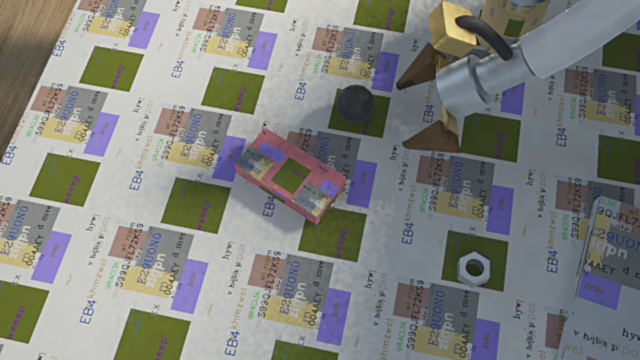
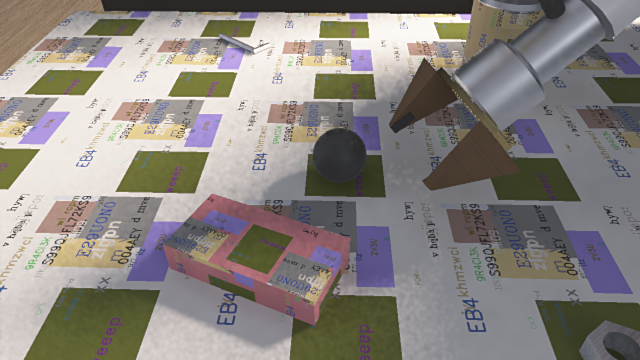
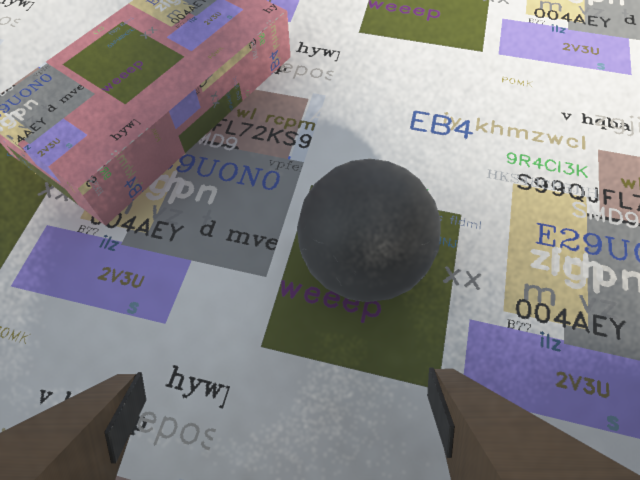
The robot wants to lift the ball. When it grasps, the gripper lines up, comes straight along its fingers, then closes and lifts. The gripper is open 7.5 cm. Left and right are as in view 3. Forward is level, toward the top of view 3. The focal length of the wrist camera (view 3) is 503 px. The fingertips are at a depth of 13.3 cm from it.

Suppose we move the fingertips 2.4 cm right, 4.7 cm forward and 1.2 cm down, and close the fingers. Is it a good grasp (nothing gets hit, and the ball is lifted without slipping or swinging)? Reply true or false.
true
